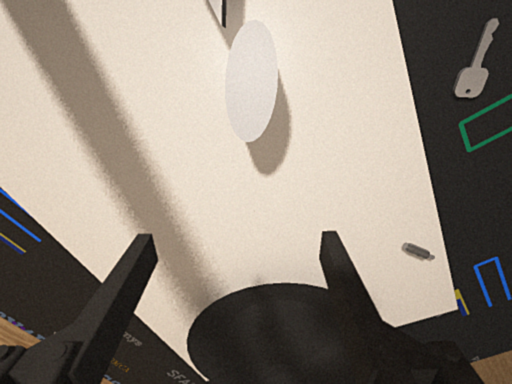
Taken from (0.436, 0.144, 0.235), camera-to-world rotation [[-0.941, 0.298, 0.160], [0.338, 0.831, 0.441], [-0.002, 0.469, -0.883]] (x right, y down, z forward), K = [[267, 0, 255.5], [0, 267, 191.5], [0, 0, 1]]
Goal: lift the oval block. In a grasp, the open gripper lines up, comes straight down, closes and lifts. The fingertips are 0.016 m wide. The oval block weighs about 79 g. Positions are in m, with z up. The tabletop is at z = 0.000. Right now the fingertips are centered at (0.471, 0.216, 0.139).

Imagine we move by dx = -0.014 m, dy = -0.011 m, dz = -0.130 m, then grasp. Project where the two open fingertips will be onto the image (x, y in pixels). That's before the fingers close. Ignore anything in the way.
(213, 134) and (301, 132)

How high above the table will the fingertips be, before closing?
0.009 m

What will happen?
A finger catches its edge, and pushes it aside.

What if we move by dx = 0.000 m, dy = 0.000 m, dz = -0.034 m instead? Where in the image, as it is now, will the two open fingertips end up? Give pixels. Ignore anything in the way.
(175, 208) and (307, 206)

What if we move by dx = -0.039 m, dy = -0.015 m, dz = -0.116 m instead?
(238, 125) and (333, 123)

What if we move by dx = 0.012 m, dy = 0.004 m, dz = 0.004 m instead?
(133, 266) and (298, 264)

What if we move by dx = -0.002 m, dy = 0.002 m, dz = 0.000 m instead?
(160, 249) and (324, 247)
